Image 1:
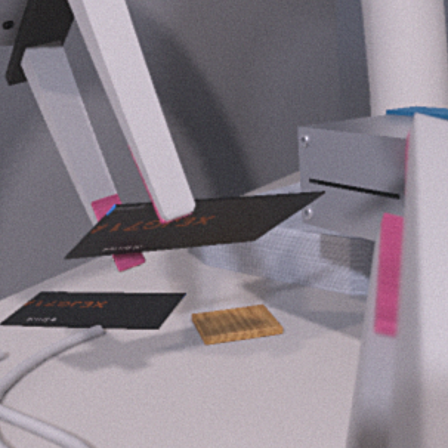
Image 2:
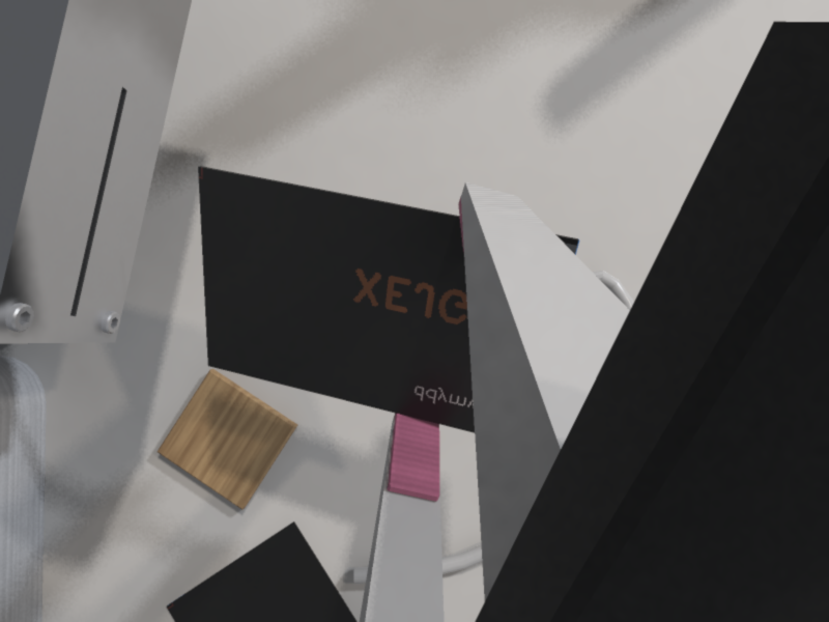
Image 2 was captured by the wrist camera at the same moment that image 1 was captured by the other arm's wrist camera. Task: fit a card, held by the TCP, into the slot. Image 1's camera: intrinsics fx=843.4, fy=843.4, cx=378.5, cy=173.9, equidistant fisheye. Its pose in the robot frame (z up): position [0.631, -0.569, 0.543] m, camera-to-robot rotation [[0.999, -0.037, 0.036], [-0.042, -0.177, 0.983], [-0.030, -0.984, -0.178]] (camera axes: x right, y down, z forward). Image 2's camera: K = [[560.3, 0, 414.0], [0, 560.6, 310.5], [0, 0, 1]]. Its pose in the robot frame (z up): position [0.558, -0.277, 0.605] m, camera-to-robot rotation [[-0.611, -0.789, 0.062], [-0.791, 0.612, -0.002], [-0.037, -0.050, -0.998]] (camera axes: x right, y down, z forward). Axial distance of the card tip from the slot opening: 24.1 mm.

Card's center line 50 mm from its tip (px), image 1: (177, 226)
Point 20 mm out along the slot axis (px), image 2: (180, 217)
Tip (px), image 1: (288, 217)
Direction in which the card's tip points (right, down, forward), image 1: [0.74, -0.04, 0.67]
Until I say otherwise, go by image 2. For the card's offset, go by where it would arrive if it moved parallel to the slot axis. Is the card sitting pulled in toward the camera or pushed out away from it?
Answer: Pushed out away from the camera, 8.6 mm.
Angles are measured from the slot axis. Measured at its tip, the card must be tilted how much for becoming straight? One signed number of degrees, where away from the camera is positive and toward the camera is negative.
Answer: -6°
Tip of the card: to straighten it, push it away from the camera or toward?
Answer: Toward
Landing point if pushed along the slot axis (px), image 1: (334, 207)
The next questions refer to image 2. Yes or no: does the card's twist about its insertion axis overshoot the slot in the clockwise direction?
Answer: No
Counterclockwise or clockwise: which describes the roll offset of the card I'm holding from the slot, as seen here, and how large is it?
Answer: Counterclockwise, 30°.
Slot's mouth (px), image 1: (351, 188)
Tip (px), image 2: (203, 274)
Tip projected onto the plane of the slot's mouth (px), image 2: (111, 255)
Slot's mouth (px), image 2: (99, 201)
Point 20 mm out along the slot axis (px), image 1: (313, 196)
